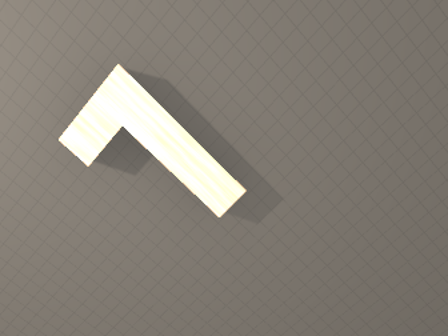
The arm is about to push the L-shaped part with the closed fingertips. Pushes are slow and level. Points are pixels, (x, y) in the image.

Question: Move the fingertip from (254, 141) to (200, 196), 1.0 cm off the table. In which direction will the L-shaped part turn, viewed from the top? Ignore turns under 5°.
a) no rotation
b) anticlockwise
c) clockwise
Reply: c
